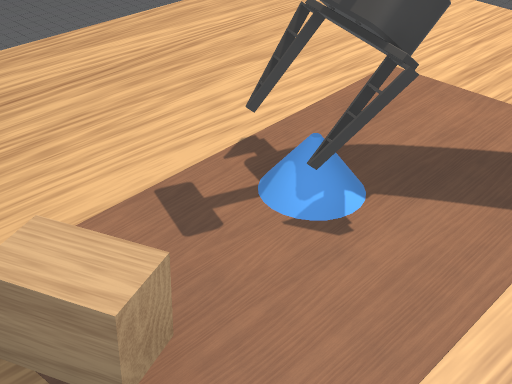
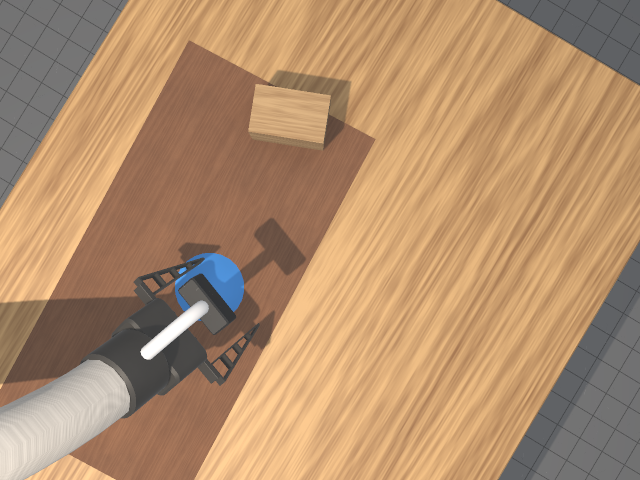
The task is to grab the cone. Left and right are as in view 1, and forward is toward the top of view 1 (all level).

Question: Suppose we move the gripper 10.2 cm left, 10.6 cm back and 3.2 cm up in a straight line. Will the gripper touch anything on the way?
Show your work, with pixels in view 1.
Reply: Path of the gripper's tip: (278, 136) to (112, 169)
Height above the table: 3.9 cm to 7.1 cm
Nothing is in the way.
Answer: No
